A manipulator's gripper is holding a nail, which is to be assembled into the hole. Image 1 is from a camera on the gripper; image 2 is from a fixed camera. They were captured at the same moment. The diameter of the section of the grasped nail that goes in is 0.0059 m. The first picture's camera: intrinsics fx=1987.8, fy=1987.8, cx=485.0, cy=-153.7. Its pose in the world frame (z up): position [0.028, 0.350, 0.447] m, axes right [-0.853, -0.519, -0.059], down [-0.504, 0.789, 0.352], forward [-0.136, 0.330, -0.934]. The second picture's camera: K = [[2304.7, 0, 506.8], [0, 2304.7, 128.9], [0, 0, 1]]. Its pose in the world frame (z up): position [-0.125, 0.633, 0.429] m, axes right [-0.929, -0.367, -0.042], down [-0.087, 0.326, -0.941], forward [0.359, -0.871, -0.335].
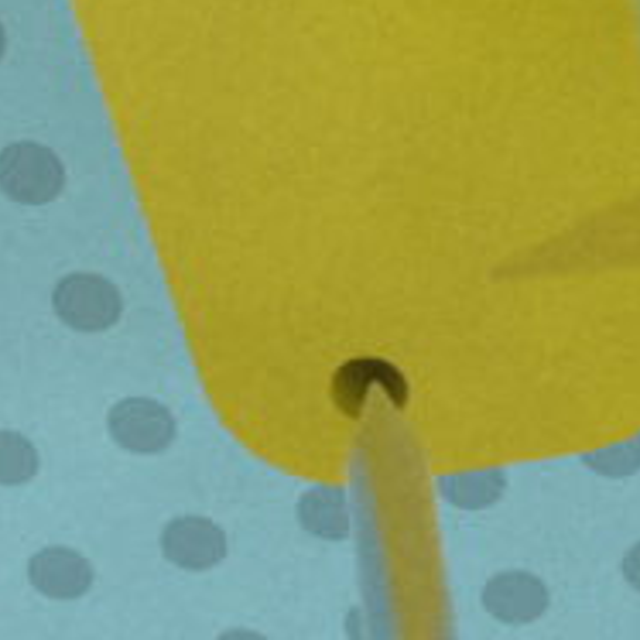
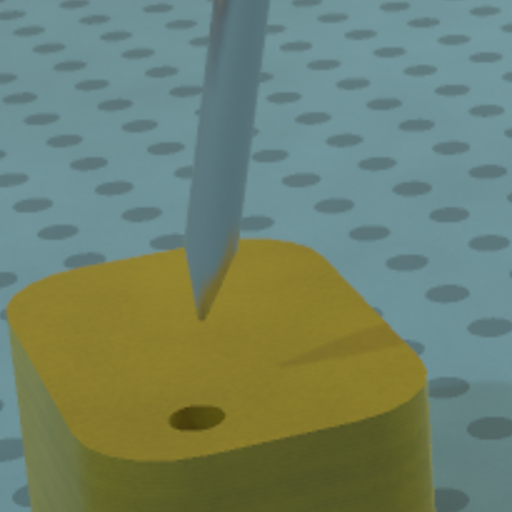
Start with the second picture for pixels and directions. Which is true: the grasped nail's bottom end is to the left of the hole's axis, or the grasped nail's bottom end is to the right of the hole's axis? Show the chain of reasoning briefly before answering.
Tip at (201, 319), hole at (196, 418)
Gap along the axis ≈ 8.6 mm
Pushed straight in, it lands at (208, 390)
Its miss has a component of 14.0 px to the right
Scale that way ≈ 9.27 px/mm
Offset = 14.0 / 9.27 = 1.5 mm
Answer: right
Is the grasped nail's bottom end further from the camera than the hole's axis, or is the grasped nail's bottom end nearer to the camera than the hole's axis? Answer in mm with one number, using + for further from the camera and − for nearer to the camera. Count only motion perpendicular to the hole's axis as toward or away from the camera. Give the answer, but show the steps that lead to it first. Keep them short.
The second picture: tip at (201, 319), hole at (196, 418)
The first picture: tip at (374, 386), hole at (369, 390)
Let g be the gap along the axis, d the offset away from the second picture's camera, and s the offset to the right in the second picture
s ≈ 1.5 mm
In the second picture it looks 10.6 mm out along the axis: 0.9 g + 0.44 d = 10.6
In the first picture it looks -0.3 mm out along the axis: 0.6 g - 0.79 d - 0.14 s = -0.3
Solving: g = 8.5 mm, d = 6.6 mm
Answer: 6.6
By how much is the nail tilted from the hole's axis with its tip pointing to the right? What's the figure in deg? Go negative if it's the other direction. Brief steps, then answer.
Tip at (201, 319)
30 mm back along its center line: (234, 59)
If it were straight, that would be at (176, 57)
The difference has a component of 57.0 px to the right
At about 9.61 px/mm, that's 57.0 / 9.61 = 5.9 mm
Its rear end leans asin(5.9 / 30) = 11° that way, so its tip points to the left
Answer: -11
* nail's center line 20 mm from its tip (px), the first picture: (402, 580)
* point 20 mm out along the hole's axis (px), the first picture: (336, 567)
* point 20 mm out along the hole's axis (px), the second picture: (180, 246)
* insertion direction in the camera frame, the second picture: [0.04, 0.94, 0.34]
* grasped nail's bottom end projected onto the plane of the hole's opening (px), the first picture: (387, 319)
